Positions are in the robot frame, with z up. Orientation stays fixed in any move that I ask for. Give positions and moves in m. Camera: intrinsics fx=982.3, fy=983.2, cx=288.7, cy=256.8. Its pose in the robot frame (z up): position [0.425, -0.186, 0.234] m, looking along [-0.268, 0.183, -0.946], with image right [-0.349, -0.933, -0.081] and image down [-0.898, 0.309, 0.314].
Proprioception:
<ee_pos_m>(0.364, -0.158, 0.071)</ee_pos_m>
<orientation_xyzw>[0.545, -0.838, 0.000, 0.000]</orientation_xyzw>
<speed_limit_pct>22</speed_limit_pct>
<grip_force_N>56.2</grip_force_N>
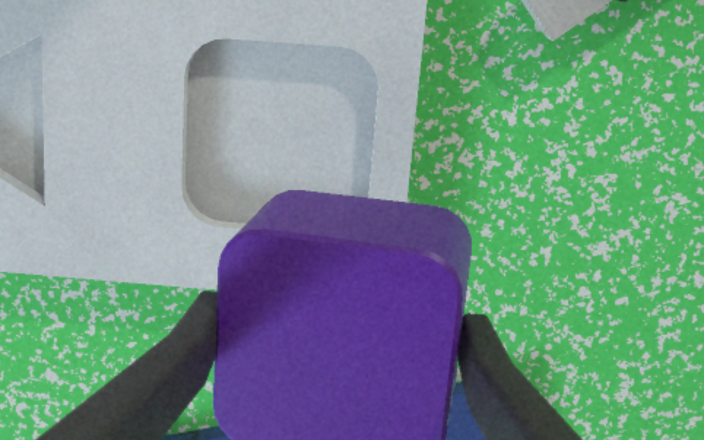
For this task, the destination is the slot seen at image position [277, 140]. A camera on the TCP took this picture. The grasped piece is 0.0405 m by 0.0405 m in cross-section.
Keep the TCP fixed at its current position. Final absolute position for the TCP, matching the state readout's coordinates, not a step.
(0.364, -0.158, 0.071)
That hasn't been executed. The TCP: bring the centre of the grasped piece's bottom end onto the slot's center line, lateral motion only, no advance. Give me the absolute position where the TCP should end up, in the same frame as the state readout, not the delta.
(0.391, -0.147, 0.071)
